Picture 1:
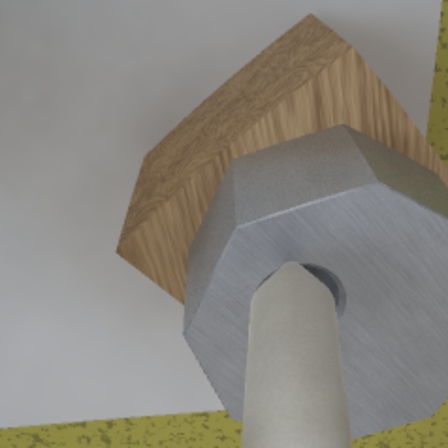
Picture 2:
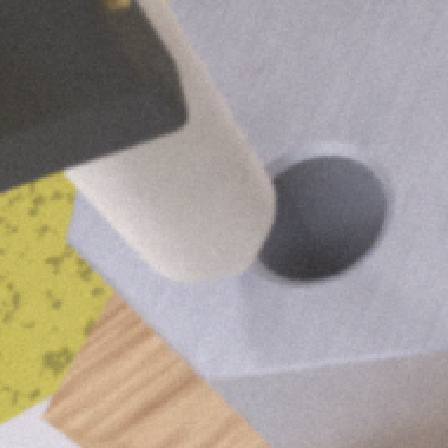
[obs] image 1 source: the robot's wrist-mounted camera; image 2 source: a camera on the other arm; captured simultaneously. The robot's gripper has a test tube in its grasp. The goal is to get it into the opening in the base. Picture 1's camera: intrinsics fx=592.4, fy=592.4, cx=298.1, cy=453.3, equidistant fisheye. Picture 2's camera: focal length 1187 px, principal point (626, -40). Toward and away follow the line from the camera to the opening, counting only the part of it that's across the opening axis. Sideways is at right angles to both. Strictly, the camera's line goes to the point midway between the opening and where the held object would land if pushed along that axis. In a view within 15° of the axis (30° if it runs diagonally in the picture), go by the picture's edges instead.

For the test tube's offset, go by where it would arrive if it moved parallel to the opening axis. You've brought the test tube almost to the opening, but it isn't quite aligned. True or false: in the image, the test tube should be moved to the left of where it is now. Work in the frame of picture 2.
False
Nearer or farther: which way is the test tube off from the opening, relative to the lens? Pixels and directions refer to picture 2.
Nearer
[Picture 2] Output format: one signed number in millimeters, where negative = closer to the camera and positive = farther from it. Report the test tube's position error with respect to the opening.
-1.8
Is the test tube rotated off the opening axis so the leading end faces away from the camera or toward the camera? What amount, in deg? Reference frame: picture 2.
away, 5°
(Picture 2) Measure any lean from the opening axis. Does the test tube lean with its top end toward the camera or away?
toward
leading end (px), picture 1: (291, 269)
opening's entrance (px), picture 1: (299, 303)
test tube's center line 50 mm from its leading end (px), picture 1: (294, 392)
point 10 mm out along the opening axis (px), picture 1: (303, 323)
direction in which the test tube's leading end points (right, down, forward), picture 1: [-0.02, -0.76, 0.65]
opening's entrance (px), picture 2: (315, 211)
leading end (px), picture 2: (237, 258)
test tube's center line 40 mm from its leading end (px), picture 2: (164, 158)
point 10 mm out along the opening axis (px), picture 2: (300, 184)
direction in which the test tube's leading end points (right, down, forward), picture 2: [-0.01, 0.56, 0.83]
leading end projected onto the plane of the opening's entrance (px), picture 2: (244, 268)
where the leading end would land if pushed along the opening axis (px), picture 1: (290, 262)
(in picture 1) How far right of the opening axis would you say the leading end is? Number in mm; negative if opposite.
-0.2
